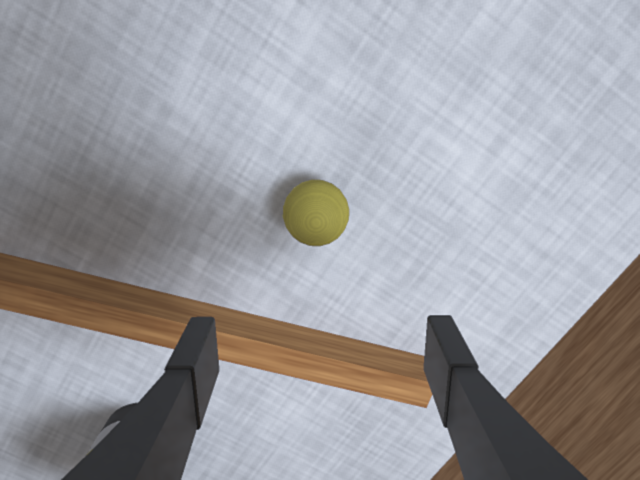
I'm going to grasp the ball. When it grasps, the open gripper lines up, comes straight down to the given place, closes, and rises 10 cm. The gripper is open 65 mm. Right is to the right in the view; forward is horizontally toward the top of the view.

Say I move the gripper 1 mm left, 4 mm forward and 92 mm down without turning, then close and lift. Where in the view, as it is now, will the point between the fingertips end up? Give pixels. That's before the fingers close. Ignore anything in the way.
(317, 236)

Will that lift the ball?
Yes.
